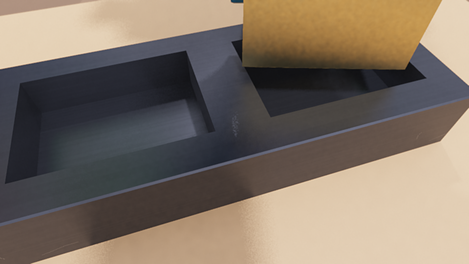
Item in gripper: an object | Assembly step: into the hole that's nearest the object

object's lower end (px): [315, 37]
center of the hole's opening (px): [323, 58]
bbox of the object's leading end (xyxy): [244, 10, 399, 69]
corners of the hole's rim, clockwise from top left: [231, 41], [361, 15], [426, 78], [270, 117]
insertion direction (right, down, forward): [0.00, 0.62, 0.78]
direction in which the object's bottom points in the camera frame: [0.00, 0.62, 0.78]
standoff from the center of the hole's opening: 2.1 mm
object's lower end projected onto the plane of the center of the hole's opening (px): [313, 44]
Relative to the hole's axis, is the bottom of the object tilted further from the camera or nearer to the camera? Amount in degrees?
0.0°
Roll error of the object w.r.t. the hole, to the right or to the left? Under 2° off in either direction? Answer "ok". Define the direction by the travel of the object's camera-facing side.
left
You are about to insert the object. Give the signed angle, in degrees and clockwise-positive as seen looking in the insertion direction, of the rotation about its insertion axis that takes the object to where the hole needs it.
-19.6°
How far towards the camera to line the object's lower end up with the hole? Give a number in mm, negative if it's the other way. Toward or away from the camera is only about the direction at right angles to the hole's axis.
4.8
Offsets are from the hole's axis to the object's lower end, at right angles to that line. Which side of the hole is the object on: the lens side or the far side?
the far side
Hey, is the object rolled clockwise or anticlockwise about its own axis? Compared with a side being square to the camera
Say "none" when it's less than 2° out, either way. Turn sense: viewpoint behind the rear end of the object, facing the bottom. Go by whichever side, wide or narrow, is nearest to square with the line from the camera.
anticlockwise
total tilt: 0.0°
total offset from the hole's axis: 5.7 mm
